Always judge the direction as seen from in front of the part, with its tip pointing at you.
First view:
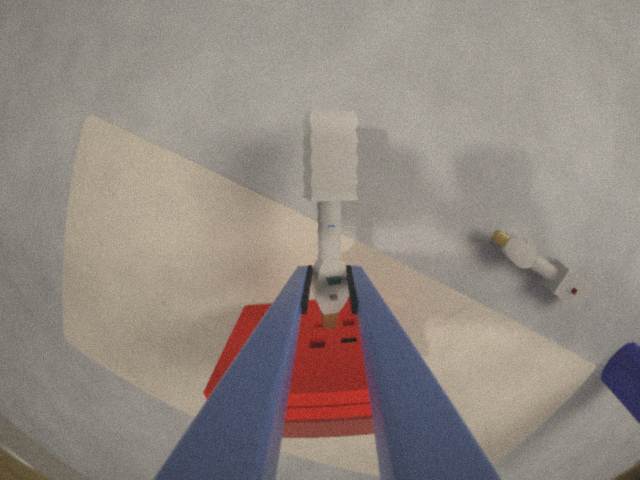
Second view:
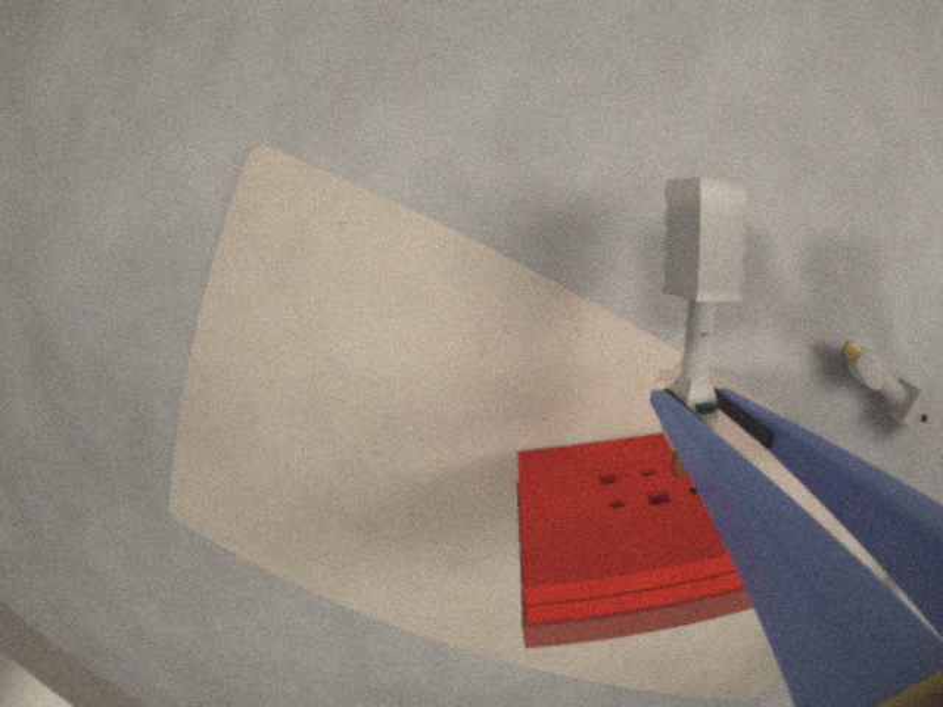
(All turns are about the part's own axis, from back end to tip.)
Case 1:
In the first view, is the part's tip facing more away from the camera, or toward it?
away

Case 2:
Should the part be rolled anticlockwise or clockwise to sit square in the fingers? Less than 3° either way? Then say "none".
anticlockwise

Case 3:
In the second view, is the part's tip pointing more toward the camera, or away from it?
away
